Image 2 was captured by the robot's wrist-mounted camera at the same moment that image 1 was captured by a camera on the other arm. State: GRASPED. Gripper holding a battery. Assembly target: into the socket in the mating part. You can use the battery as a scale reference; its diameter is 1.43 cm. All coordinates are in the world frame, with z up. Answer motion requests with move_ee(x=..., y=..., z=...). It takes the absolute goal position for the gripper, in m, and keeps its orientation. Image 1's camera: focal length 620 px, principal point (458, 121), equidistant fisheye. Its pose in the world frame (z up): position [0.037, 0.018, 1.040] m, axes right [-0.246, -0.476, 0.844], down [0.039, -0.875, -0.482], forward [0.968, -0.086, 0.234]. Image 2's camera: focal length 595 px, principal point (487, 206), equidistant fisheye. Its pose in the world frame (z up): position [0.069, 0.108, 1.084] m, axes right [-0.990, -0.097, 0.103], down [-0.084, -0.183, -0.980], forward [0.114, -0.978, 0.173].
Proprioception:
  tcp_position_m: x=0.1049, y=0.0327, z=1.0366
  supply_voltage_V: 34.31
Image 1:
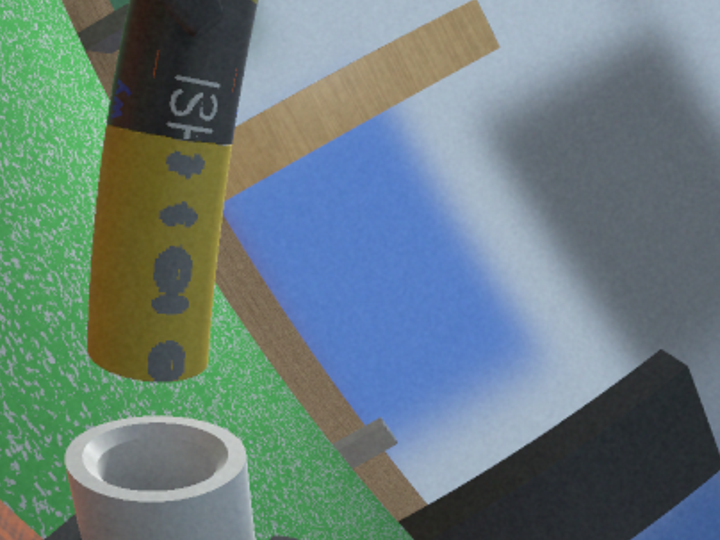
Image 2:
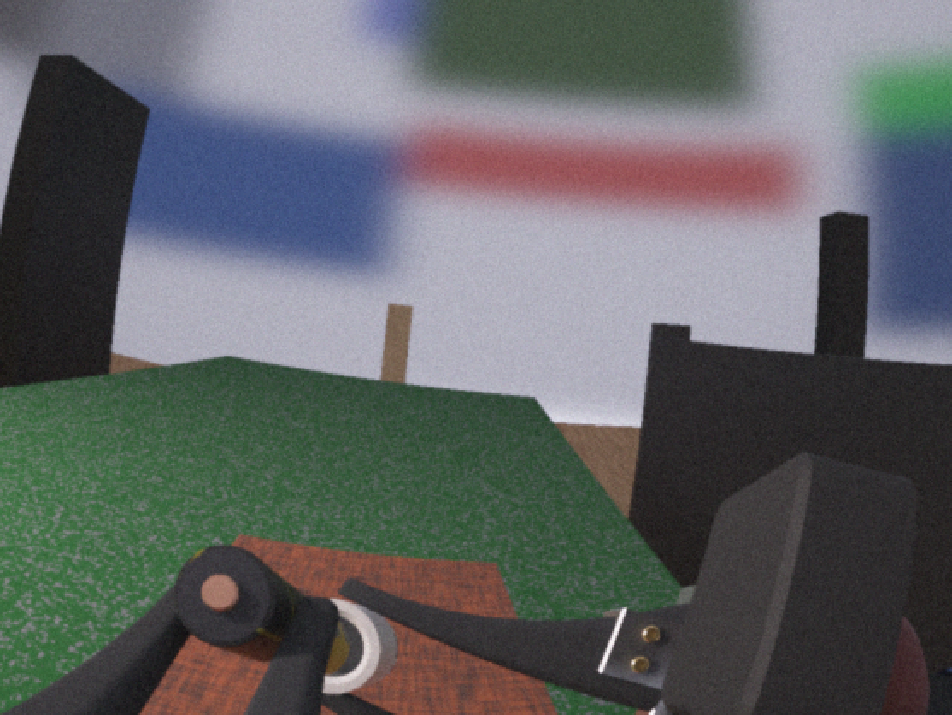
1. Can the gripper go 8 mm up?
move_ee(x=0.1049, y=0.0327, z=1.0446)
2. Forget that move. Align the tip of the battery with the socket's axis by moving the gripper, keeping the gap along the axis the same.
move_ee(x=0.1054, y=0.0329, z=1.0362)
